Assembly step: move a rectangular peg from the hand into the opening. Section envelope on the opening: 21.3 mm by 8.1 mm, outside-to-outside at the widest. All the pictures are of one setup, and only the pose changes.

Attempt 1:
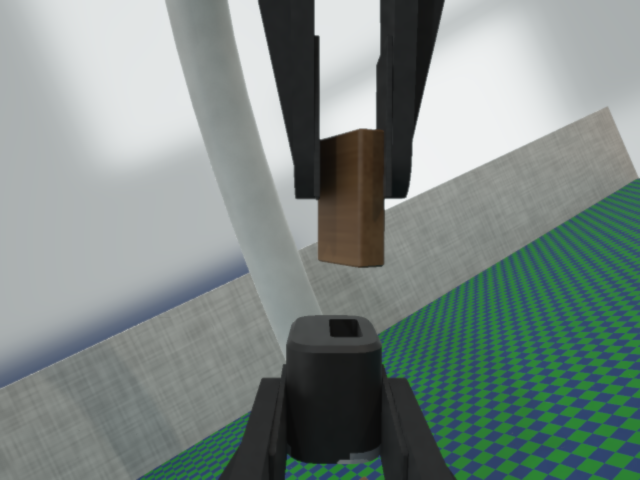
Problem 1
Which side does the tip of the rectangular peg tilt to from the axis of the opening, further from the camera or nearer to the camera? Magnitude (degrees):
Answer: 0 degrees
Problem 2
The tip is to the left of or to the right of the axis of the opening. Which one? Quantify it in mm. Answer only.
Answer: right, 1.1 mm
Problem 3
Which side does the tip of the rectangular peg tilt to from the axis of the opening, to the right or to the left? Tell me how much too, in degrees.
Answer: 0 degrees
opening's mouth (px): (344, 327)

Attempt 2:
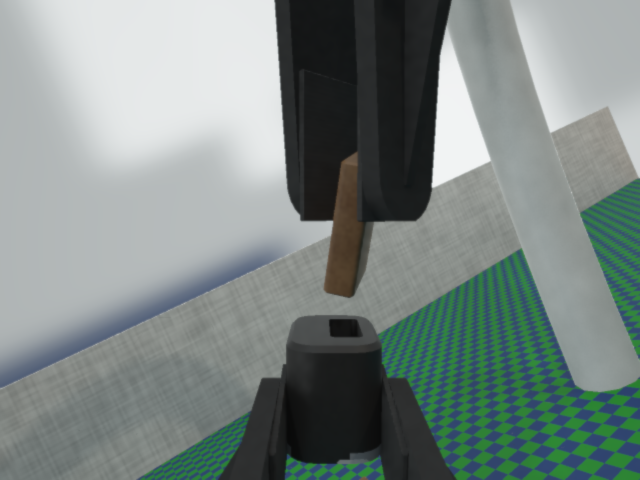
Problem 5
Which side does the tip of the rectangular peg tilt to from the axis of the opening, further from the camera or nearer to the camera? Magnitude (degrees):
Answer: further, 16 degrees
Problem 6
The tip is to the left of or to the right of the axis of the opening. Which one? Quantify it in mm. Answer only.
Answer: right, 0.2 mm
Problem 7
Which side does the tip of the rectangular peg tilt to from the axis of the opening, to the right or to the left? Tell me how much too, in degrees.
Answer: left, 8 degrees
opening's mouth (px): (344, 327)

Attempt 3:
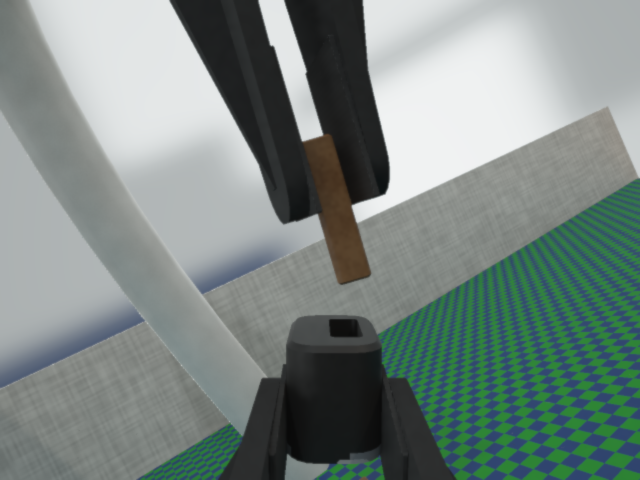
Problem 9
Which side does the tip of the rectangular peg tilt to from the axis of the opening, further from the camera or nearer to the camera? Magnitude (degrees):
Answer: 0 degrees
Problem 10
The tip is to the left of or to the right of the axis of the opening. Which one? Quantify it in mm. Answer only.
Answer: right, 2.0 mm
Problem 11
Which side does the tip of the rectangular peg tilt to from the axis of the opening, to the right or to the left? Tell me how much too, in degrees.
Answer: right, 16 degrees
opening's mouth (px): (344, 327)

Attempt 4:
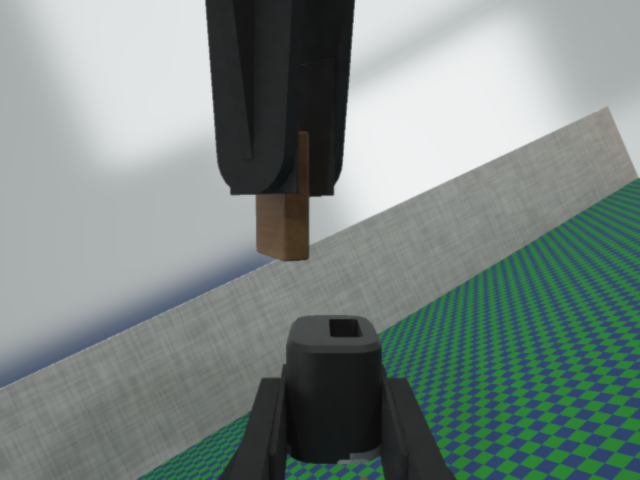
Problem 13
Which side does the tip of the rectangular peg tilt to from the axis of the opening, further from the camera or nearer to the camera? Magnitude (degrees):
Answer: further, 3 degrees
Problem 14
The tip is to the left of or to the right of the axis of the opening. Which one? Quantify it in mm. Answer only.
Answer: left, 16.8 mm
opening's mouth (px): (344, 327)

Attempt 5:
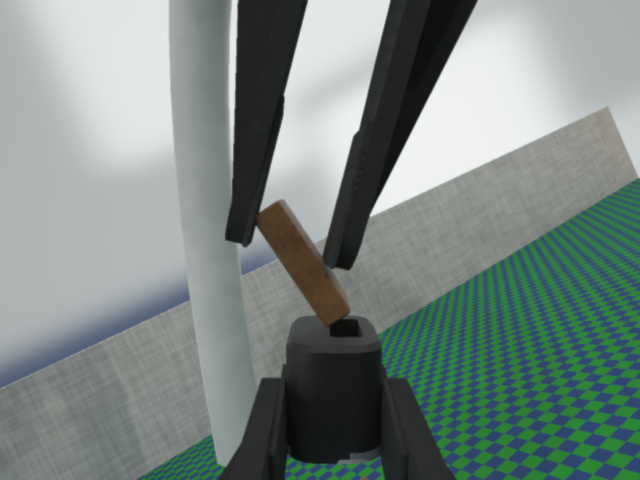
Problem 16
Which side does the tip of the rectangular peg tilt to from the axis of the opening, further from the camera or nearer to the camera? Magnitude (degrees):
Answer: further, 6 degrees
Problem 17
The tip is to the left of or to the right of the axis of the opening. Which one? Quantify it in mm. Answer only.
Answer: left, 2.0 mm
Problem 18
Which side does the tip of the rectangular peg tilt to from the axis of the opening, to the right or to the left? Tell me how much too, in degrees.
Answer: right, 33 degrees
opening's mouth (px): (344, 327)

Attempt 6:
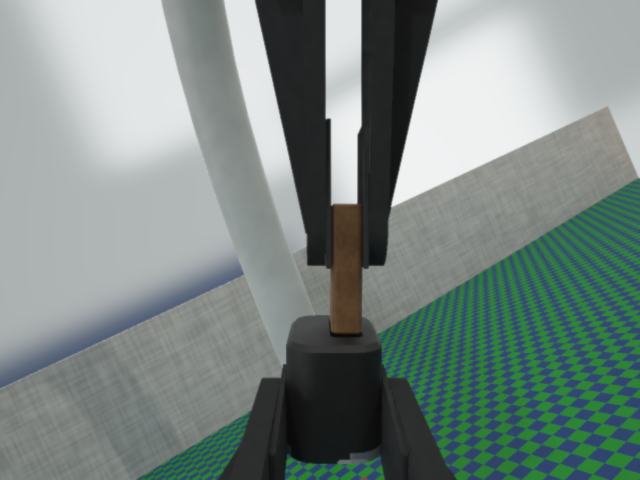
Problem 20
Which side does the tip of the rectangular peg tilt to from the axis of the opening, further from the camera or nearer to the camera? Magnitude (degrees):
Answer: 0 degrees
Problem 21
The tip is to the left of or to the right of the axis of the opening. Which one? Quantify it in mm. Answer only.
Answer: 0.0 mm
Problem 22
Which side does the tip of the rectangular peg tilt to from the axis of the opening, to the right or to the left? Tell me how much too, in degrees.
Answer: 0 degrees
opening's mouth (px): (344, 327)

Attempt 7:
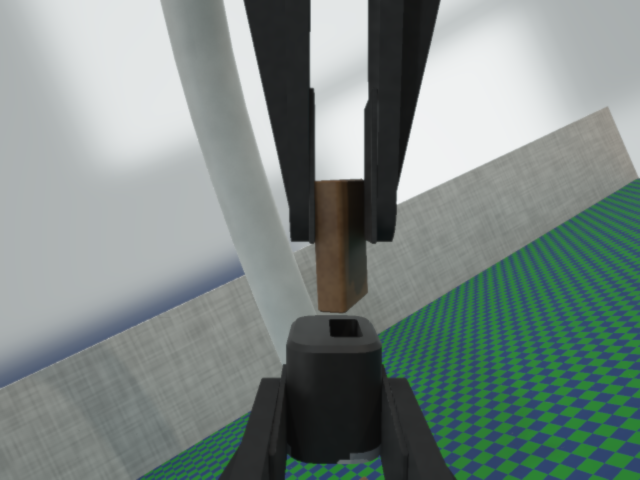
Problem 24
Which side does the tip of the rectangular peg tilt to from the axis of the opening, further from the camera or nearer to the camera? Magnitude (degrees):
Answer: further, 5 degrees
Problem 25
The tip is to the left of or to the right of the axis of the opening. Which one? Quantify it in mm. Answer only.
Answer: left, 0.1 mm
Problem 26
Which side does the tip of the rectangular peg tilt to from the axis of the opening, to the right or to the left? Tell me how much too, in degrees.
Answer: right, 2 degrees
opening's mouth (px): (344, 327)

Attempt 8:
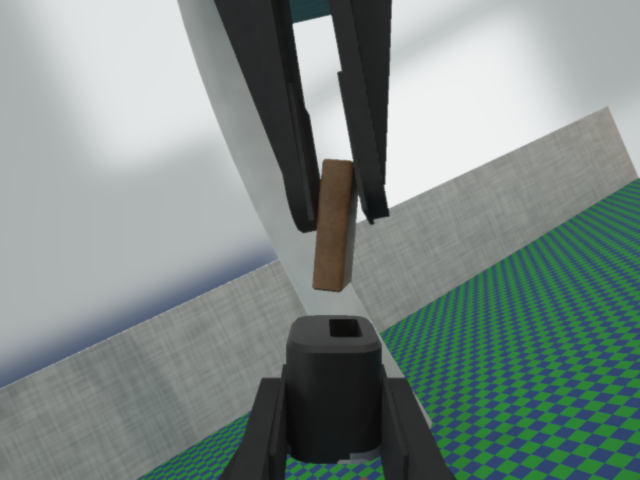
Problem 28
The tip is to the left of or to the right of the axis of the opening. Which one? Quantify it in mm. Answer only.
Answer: left, 3.1 mm
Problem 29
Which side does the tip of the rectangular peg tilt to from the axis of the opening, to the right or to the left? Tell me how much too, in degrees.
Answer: left, 5 degrees
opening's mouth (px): (344, 327)
